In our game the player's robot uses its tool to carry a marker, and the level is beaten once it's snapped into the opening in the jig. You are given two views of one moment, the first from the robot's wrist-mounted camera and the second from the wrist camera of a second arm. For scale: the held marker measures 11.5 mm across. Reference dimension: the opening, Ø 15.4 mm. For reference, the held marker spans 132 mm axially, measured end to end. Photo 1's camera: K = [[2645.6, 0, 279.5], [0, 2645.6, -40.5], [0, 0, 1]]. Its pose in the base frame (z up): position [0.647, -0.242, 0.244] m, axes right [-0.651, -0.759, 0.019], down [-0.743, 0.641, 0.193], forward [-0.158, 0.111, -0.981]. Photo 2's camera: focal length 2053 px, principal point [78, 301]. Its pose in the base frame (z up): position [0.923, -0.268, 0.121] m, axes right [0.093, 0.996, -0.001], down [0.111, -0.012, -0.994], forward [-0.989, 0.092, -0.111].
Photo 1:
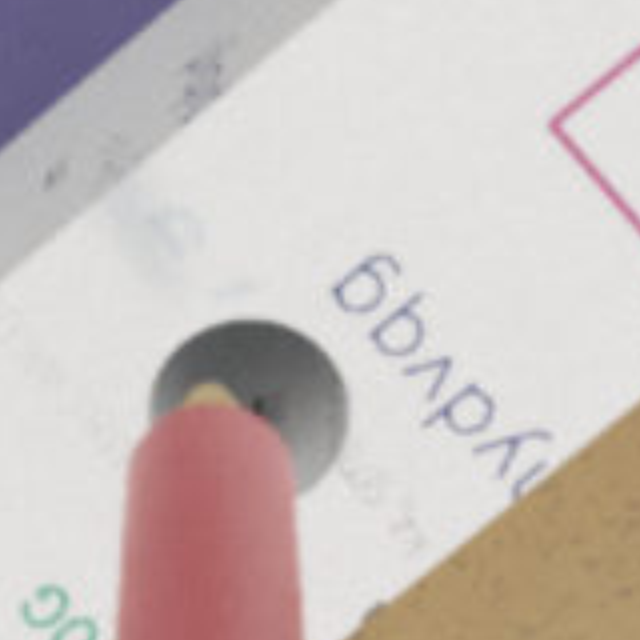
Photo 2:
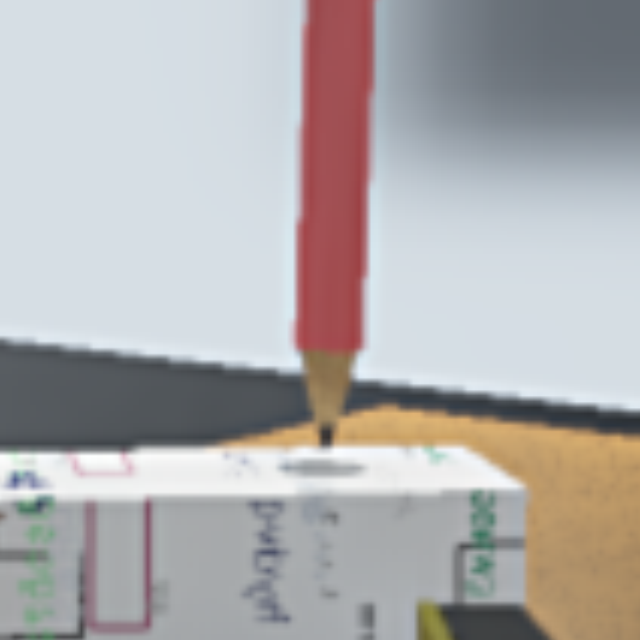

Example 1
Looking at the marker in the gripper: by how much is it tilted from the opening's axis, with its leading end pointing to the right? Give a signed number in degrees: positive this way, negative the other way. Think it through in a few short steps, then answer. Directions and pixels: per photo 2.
Leading end at [325, 450]
50 mm back along its center line: [335, 145]
If it were straight, that would be at [329, 145]
The difference has a component of 5.9 px to the right
At about 6.21 px/mm, that's 5.9 / 6.21 = 1.0 mm
Its tail end leans asin(1.0 / 50) = 1° that way, so its leading end points to the left
So: -1
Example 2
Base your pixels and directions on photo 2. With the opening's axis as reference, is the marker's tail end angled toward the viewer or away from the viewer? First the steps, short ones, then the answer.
If it were straight, the marker would be seen about 80° from end-on
It's seen about 82° from end-on
Its tail end leans 82 - 80 = 2° away from the viewer, so its leading end points toward the viewer
So: Away
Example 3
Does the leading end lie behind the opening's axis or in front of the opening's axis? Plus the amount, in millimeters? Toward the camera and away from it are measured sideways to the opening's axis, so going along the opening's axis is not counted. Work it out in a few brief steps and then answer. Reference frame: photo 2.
Photo 2: leading end at [325, 450], opening at [321, 468]
Photo 1: leading end at [209, 383], opening at [248, 415]
Let g be the gap along the axis, d the offset away from photo 2's camera, and s the offset to the right in photo 2
s ≈ 0.7 mm
In photo 2 it looks 2.8 mm out along the axis: 0.98 g + 0.19 d = 2.8
In photo 1 it looks -2.4 mm out along the axis: 0.36 g + 0.83 d + 0.43 s = -2.4
Solving: g = 3.8 mm, d = -4.9 mm
So: In front, 4.9 mm
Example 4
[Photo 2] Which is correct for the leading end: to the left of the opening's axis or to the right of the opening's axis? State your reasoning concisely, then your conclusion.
Leading end at [325, 450], opening at [321, 468]
Gap along the axis ≈ 3.8 mm
Pushed straight in, it lands at [325, 473]
Its miss has a component of 4.0 px to the right
Scale that way ≈ 6.08 px/mm
Offset = 4.0 / 6.08 = 0.7 mm
So: Right
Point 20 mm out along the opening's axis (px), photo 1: [251, 521]
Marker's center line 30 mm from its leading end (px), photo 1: [210, 575]
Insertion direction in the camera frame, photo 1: [-0.02, -0.19, 0.98]
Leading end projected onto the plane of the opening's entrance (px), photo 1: [209, 365]
